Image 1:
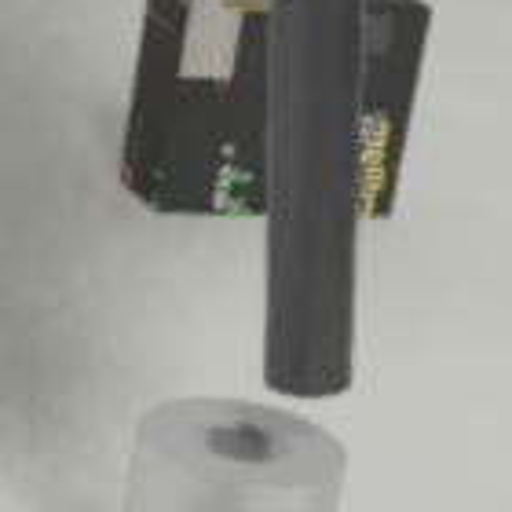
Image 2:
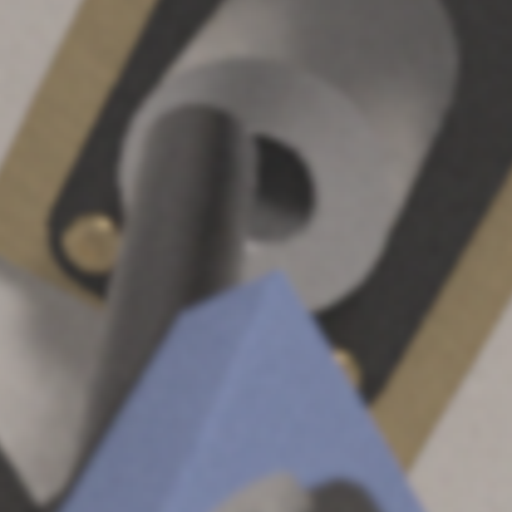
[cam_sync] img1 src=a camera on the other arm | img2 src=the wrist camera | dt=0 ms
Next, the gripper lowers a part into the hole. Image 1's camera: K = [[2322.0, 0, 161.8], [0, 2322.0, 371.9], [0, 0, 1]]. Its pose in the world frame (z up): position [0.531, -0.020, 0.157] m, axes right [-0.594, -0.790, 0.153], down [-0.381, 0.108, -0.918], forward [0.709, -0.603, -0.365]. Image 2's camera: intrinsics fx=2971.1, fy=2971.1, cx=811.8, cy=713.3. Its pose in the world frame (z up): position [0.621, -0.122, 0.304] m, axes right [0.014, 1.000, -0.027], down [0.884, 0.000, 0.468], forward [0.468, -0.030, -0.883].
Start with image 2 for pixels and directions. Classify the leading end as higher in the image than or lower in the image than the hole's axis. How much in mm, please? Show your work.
Leading end at x=199, y=157, hole at x=256, y=190
Gap along the axis ≈ 9.1 mm
Pushed straight in, it lands at x=222, y=125
Its miss has a component of 65.2 px up in the image
Scale that way ≈ 11.51 px/mm
Offset = 65.2 / 11.51 = 5.7 mm
Final answer: Higher, 5.7 mm
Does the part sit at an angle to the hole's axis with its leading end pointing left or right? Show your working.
Leading end at x=199, y=157
20 mm back along its center line: x=182, y=256
If it were straight, that would be at x=144, y=237
The difference has a component of 35.0 px right
At about 13.12 px/mm, that's 35.0 / 13.12 = 2.7 mm
Its rear end leans asin(2.7 / 20) = 8° that way, so its leading end points left
Final answer: Left
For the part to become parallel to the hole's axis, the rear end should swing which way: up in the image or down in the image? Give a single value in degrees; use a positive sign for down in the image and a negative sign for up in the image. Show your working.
Leading end at x=199, y=157
20 mm back along its center line: x=182, y=256
If it were straight, that would be at x=144, y=237
The difference has a component of 19.5 px down in the image
At about 12.7 px/mm, that's 19.5 / 12.7 = 1.5 mm
Its rear end leans asin(1.5 / 20) = 4° that way, so its leading end points up in the image
Final answer: -4
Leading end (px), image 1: x=307, y=380
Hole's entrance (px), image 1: x=242, y=440
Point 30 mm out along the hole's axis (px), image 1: x=291, y=175
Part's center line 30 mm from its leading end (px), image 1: x=315, y=104
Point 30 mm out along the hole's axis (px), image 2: x=180, y=313
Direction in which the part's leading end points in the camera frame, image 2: [-0.11, -0.53, 0.84]
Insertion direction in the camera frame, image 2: [0.03, -0.47, 0.88]
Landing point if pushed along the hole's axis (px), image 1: x=292, y=459
